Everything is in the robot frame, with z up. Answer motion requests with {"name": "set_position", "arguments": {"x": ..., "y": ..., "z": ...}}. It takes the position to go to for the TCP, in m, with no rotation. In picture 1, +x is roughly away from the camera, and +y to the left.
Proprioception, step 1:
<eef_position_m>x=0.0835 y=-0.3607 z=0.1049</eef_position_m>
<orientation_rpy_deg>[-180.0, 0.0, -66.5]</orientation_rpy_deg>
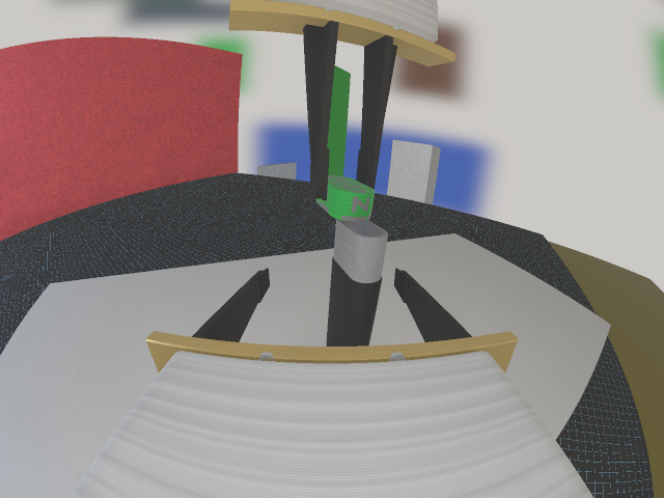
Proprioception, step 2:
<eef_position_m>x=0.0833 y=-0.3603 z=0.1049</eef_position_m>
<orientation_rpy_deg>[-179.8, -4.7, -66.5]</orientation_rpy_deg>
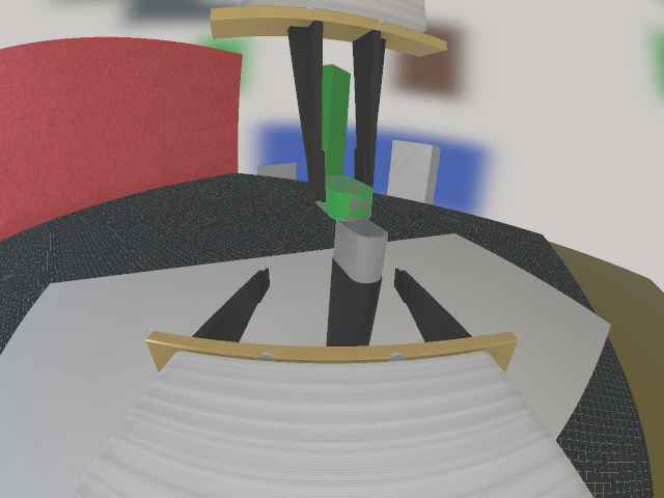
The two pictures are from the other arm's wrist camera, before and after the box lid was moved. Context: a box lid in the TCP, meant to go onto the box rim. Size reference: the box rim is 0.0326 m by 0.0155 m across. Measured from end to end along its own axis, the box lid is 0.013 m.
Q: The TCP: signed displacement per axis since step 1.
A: x=-0.0002 y=0.0004 z=0.0000

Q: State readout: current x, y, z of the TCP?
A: x=0.0833 y=-0.3603 z=0.1049
